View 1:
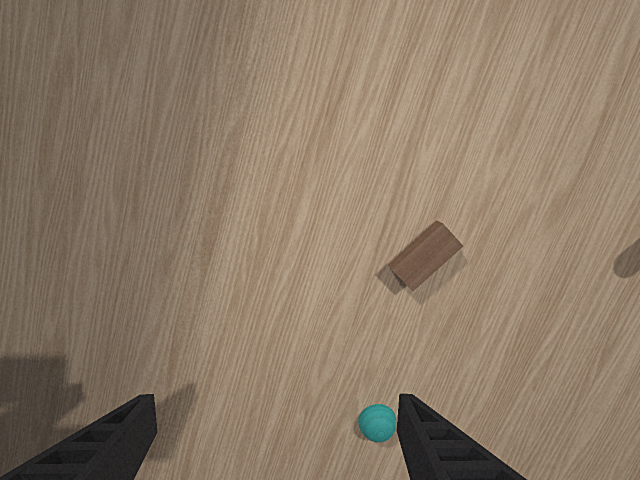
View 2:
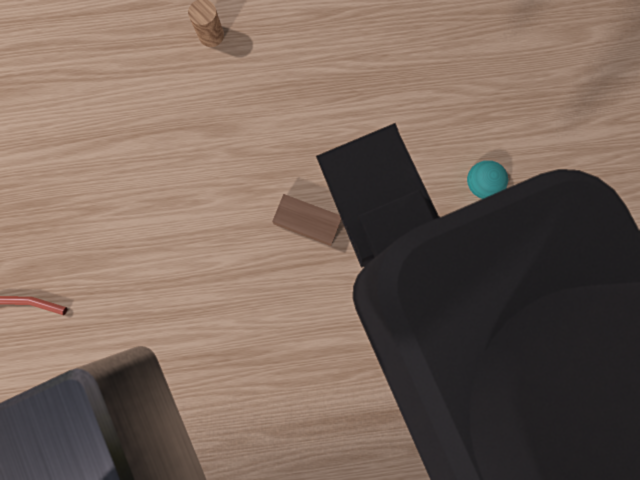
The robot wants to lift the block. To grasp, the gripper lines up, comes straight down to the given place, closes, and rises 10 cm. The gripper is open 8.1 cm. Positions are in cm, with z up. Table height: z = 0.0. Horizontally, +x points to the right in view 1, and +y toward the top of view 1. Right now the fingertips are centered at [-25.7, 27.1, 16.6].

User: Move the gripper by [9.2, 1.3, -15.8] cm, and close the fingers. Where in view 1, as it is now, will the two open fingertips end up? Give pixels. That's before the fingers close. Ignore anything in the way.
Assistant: [363, 253] and [466, 254]

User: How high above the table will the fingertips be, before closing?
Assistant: 0.8 cm

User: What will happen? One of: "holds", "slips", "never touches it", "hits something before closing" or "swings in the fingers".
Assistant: holds
